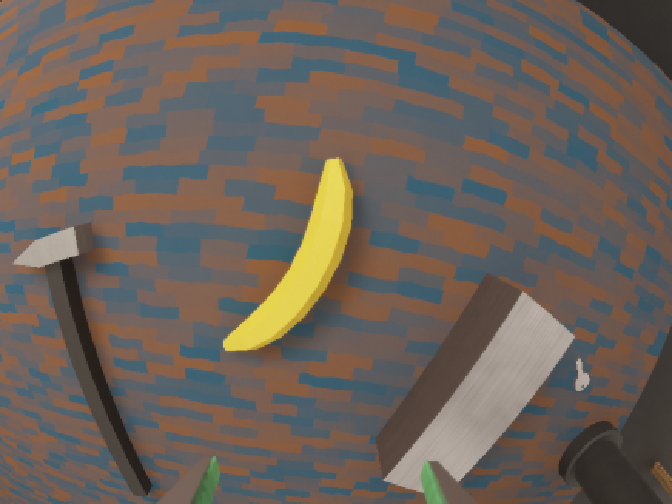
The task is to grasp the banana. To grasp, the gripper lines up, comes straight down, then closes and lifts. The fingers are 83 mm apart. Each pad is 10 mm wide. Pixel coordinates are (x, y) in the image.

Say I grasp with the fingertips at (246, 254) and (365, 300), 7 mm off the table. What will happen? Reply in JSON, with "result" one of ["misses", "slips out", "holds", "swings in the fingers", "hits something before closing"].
{"result": "holds"}
